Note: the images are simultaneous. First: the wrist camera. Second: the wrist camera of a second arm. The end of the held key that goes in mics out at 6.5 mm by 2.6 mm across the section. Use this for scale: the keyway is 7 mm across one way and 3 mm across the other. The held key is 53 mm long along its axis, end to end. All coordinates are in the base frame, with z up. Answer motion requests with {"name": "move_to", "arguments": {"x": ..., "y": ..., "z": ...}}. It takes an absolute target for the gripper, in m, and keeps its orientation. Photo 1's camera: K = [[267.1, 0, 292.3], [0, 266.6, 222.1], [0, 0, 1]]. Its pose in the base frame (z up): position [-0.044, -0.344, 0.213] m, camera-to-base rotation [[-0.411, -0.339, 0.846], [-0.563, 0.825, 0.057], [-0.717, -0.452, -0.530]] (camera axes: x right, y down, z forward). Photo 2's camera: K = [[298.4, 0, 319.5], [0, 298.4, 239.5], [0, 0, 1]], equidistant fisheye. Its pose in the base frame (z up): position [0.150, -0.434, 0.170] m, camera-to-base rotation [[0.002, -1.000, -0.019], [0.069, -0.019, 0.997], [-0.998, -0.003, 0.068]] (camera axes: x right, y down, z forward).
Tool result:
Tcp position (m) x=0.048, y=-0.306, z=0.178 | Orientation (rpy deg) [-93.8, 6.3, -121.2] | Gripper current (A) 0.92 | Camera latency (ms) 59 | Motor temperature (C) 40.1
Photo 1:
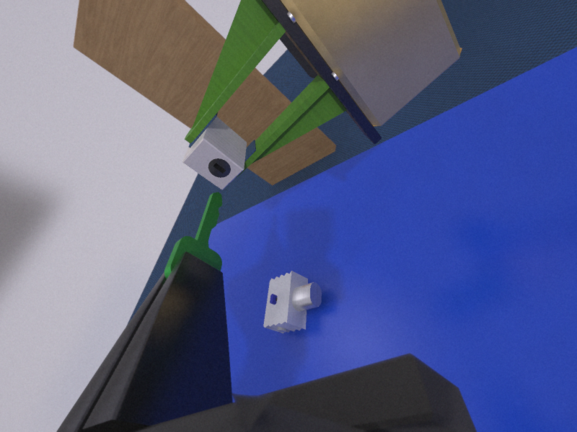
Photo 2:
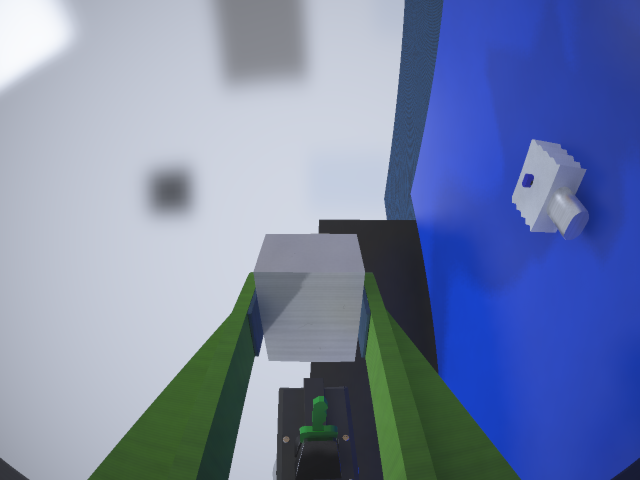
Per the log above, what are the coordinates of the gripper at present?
x=0.048, y=-0.306, z=0.178
